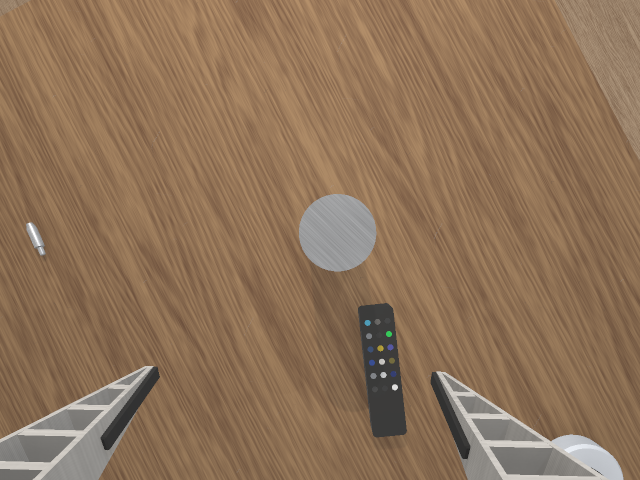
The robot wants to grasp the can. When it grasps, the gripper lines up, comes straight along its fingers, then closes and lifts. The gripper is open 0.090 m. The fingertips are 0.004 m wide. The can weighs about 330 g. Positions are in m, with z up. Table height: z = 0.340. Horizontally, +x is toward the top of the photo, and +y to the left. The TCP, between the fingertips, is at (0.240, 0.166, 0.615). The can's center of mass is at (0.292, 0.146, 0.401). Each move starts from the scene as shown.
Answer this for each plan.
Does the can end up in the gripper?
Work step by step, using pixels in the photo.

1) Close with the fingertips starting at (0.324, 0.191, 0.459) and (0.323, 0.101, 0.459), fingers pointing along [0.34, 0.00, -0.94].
Open fingertips: (284, 196) and (389, 196)
Their height above the table: 0.119 m
Way in: clear.
The fingers overlap it by 0.003 m from their tips.
They meet a corner or a slope.
That's too steep for friction to hold.
Answer: No.

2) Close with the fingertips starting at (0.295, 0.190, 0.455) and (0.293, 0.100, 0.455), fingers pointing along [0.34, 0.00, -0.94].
Open fingertips: (286, 230) and (389, 231)
Their height above the table: 0.115 m
Way in: clear.
The fingers overlap it by 0.009 m from their tips.
Width at the pads: 0.065 m
Once gripped, the pads press on it head-on.
Weight: about 330 g
Center of mass: (335, 234)
The pads can hold that.
Answer: Yes.
